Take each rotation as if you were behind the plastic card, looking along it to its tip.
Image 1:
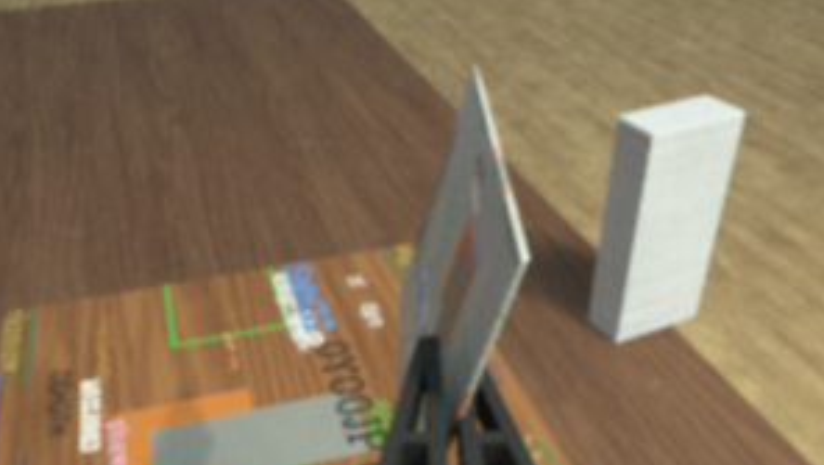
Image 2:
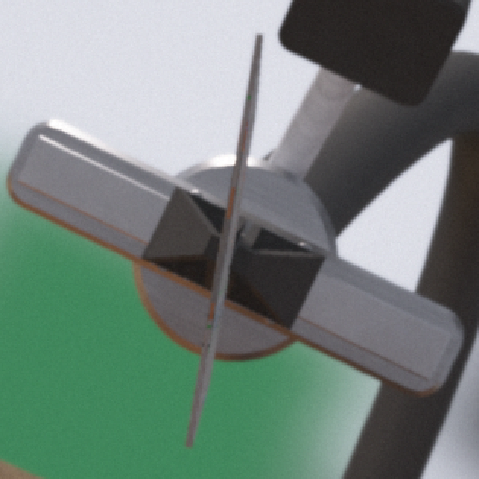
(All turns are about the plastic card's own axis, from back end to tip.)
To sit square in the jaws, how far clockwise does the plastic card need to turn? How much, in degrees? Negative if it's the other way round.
-16
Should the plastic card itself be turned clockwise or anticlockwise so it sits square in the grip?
Anticlockwise
